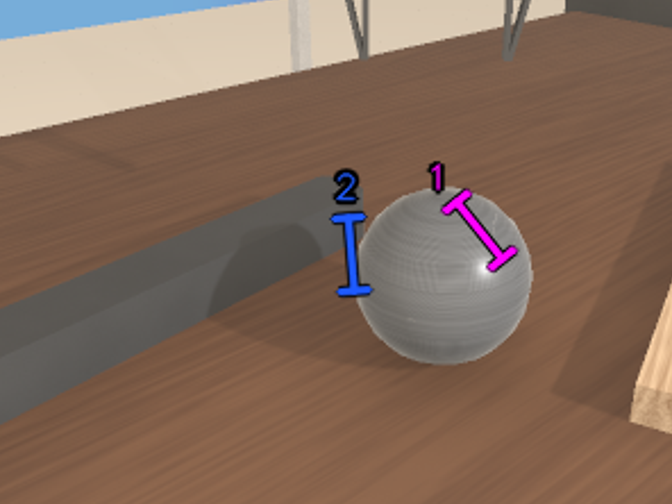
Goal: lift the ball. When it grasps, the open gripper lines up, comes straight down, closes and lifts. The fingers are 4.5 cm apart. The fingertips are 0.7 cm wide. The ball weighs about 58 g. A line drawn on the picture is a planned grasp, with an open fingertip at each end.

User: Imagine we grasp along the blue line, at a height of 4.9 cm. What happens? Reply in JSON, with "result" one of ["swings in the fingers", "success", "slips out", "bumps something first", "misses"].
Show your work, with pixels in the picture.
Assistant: Open fingertips: (348, 217) and (354, 290)
Way in: clear.
Between the pads: nothing. They close 0.7 cm to the side of it.
Answer: {"result": "misses"}
